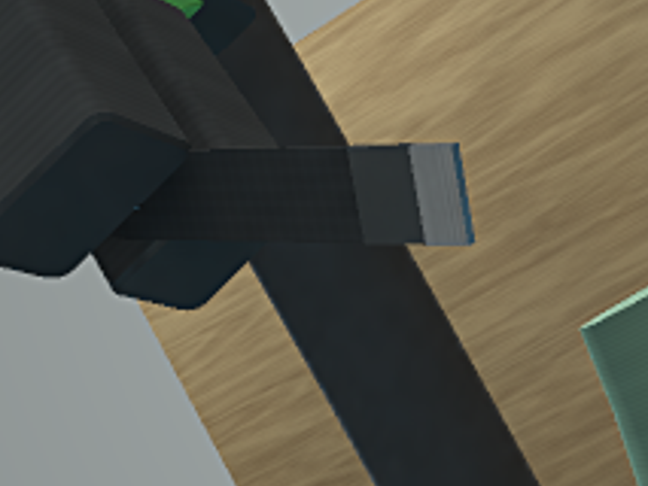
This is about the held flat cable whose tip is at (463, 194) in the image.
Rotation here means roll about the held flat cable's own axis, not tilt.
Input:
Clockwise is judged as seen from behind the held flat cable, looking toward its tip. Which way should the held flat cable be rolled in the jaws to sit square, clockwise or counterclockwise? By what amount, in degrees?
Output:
counterclockwise, 31°
